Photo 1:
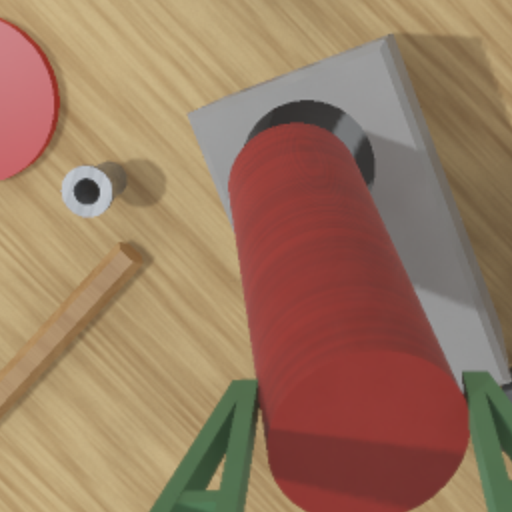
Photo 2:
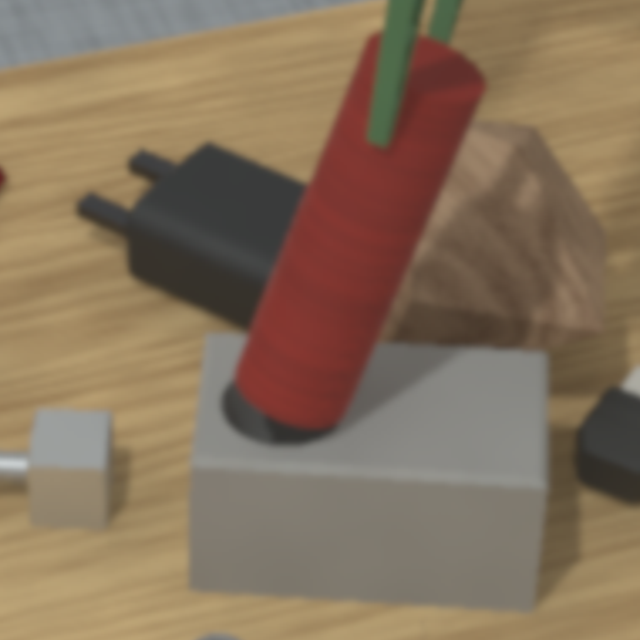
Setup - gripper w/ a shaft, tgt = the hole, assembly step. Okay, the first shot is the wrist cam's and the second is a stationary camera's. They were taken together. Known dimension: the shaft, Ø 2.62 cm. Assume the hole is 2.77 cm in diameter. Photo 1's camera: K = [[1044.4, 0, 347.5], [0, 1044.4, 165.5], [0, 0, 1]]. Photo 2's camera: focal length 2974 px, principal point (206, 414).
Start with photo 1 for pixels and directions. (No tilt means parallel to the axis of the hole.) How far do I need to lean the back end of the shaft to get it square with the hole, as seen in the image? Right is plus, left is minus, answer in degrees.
-14°
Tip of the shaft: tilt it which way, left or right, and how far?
14° to the right
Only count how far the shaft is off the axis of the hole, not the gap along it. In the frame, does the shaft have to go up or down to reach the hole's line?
It has to go up in the frame.
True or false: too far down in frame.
True
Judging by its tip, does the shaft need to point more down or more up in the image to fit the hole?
down
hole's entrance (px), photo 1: (307, 167)
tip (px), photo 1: (294, 185)
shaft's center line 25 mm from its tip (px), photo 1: (310, 239)
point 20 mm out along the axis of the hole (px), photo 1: (294, 184)
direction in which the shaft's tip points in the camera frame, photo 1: [-0.16, -0.37, 0.91]
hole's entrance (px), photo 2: (283, 403)
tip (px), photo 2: (291, 389)
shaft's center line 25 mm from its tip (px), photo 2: (329, 297)
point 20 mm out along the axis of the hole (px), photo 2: (285, 334)
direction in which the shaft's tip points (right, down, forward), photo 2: [-0.31, 0.78, 0.54]
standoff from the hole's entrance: 6.7 mm
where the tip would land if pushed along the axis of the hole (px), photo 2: (290, 412)
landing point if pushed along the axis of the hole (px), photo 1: (298, 179)
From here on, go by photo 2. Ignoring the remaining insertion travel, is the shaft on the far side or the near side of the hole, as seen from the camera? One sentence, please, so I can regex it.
It is on the near side.
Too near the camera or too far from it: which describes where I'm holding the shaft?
Too near the camera.
